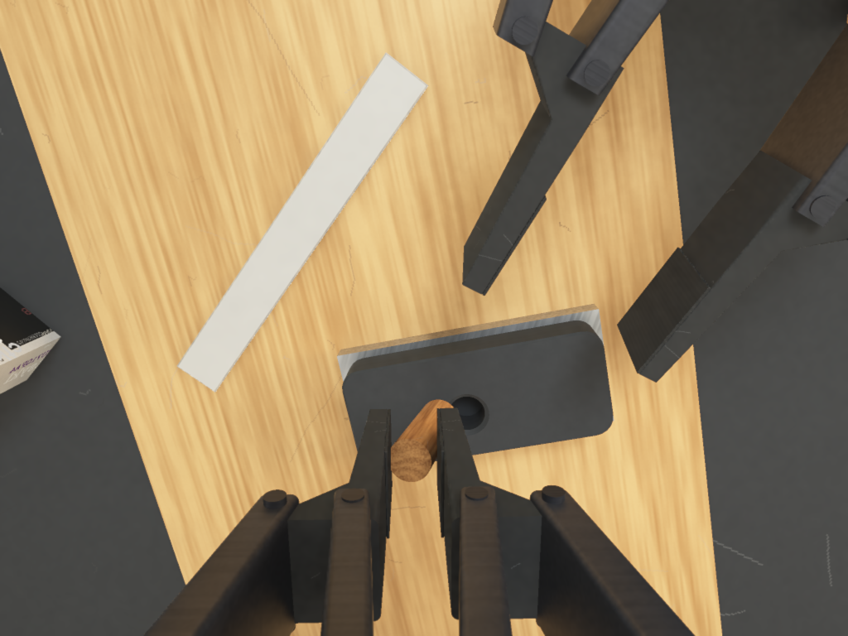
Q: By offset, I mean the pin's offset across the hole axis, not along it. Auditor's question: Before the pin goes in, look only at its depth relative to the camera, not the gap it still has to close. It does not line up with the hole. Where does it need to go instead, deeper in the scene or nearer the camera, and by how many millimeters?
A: Deeper in the scene, 2 mm

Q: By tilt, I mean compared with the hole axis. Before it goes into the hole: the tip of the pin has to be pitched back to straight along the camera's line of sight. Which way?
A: Toward the lens

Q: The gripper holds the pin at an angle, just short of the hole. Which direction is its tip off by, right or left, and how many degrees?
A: Right, 10 degrees

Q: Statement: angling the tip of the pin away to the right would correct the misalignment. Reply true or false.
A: false

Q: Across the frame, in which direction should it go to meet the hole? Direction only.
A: right

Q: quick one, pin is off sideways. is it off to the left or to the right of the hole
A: to the left
